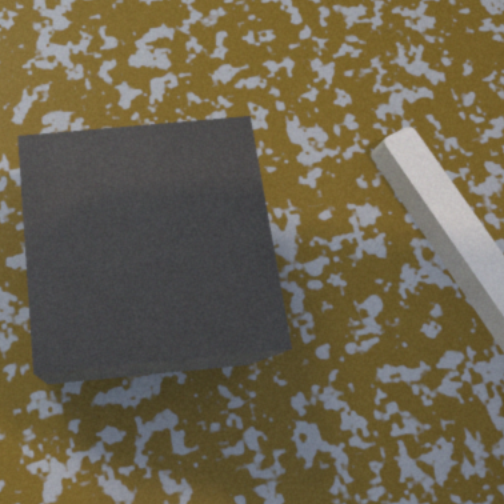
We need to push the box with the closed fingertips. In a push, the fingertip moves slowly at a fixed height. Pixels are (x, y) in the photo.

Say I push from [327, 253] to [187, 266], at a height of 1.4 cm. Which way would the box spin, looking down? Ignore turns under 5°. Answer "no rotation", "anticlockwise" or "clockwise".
no rotation
